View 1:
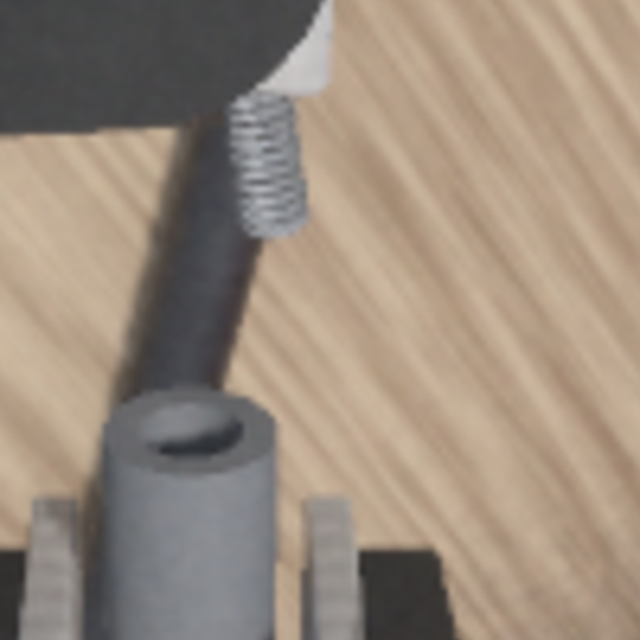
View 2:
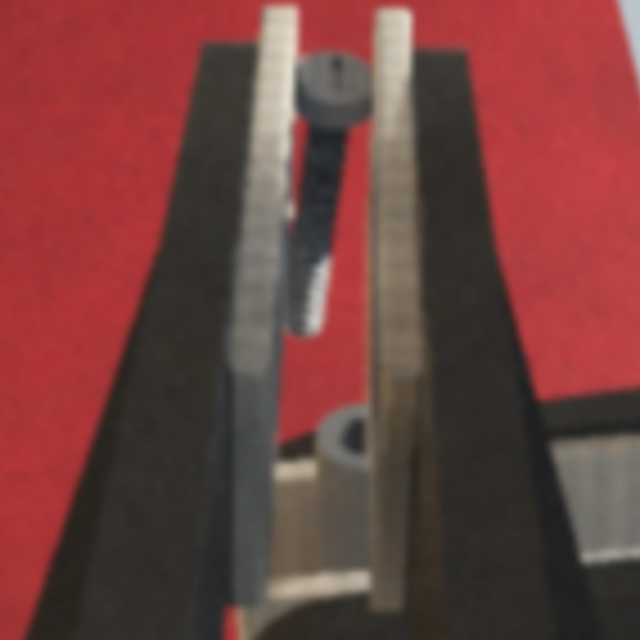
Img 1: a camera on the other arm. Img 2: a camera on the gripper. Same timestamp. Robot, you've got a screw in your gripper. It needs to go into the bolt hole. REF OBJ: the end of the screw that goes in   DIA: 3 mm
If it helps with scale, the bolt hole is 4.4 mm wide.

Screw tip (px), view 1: [275, 222]
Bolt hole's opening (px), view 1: [190, 430]
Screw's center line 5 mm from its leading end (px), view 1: [261, 113]
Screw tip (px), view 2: [299, 324]
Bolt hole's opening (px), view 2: [368, 436]
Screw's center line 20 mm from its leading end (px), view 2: [333, 95]
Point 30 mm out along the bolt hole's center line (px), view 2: [391, 58]
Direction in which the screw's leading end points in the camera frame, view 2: [-0.14, 0.80, 0.58]
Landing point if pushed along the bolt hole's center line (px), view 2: [296, 405]
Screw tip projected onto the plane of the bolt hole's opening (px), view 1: [272, 372]

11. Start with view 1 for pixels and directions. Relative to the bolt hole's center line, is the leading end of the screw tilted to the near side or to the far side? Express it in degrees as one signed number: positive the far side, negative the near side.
+4.4

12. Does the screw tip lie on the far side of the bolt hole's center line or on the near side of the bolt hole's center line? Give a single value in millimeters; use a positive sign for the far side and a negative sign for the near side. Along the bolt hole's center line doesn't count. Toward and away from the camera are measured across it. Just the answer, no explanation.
+5.0

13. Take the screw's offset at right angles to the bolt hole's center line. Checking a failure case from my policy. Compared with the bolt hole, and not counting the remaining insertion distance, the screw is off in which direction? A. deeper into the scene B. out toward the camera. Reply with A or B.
A
